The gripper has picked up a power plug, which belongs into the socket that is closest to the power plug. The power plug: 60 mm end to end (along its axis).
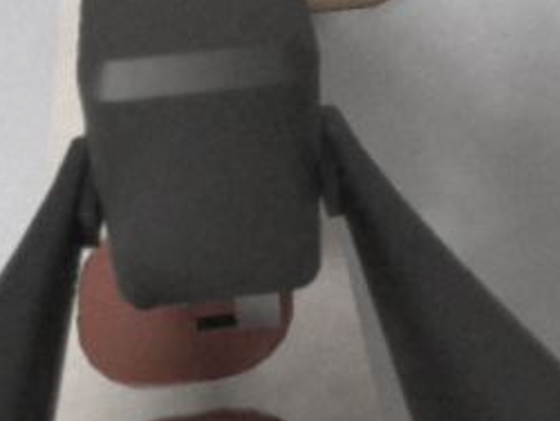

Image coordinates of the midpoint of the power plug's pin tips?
(221, 291)
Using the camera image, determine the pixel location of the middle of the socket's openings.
(184, 289)
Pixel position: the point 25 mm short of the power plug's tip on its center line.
(210, 182)
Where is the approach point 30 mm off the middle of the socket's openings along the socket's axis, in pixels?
(160, 155)
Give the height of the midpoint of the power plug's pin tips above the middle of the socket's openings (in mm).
1
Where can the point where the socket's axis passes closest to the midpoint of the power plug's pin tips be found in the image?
(183, 284)
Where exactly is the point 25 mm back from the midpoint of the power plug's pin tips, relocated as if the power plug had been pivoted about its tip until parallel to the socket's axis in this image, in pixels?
(205, 180)
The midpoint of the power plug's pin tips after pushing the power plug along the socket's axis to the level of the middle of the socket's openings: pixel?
(221, 297)
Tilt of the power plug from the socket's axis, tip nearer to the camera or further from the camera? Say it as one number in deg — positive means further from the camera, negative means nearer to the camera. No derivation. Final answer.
1
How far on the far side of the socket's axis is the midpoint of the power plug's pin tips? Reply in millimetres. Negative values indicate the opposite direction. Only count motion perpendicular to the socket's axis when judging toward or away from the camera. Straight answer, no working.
-3
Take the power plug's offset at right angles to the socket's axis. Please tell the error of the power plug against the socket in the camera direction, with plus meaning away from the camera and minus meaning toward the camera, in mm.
-3 mm
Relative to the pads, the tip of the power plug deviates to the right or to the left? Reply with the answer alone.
Left
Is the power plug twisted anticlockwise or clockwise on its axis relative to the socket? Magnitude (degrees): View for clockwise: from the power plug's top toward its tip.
0°
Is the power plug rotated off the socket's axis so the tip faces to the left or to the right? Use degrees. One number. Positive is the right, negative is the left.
-1
